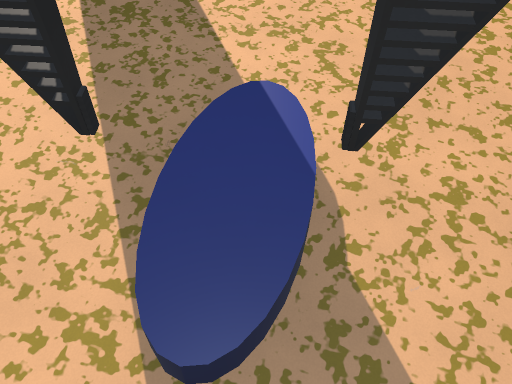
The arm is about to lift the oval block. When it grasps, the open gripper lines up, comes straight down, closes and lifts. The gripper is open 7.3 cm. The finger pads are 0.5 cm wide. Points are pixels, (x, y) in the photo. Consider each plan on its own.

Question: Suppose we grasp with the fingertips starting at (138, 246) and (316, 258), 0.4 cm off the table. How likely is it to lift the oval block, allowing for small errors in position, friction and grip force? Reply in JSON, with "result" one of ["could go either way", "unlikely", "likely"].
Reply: {"result": "likely"}

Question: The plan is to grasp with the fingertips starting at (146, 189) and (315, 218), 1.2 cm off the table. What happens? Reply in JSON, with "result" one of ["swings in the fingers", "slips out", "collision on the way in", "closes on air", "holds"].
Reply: {"result": "holds"}

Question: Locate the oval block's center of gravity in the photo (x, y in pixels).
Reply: (234, 203)

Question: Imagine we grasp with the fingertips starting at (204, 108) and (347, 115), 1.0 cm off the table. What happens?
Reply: It slips out as the fingers close.

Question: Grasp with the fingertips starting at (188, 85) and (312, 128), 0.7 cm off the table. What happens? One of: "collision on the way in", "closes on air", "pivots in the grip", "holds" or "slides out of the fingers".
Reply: slides out of the fingers

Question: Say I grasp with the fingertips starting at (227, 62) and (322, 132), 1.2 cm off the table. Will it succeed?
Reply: No.
